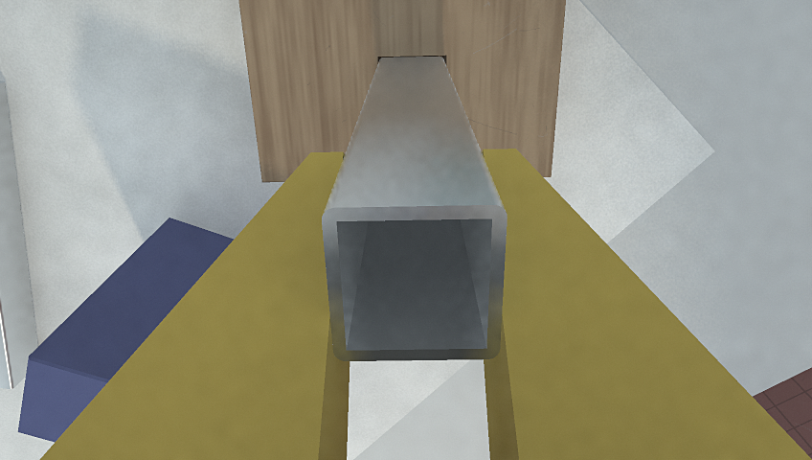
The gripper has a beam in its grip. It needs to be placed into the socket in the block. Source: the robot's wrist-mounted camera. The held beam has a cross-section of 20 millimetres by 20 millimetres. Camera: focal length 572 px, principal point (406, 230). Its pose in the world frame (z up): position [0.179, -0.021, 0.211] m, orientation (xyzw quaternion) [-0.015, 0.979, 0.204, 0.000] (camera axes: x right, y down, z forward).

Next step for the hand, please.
It's lined up and straight, so slide it straight in.
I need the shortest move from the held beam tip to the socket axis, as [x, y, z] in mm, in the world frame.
[-0.2, 0.3, 0.0]
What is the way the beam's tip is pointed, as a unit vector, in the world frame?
[0.00, -0.01, -1.00]
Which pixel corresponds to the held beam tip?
(412, 90)
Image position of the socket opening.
(412, 90)
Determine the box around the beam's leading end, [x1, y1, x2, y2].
[378, 56, 444, 122]
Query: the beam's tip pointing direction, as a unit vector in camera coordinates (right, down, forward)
[0.01, -0.41, 0.91]
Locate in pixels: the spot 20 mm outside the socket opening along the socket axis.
(412, 103)
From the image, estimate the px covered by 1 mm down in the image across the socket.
3.2
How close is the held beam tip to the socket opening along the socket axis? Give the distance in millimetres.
Unclear from nearly end-on: roughly 0 to 5 mm. A side view would help.
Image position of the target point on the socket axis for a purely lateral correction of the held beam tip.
(412, 91)
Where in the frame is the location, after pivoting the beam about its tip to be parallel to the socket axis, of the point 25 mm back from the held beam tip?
(412, 106)
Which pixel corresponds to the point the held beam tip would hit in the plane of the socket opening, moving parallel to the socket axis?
(412, 89)
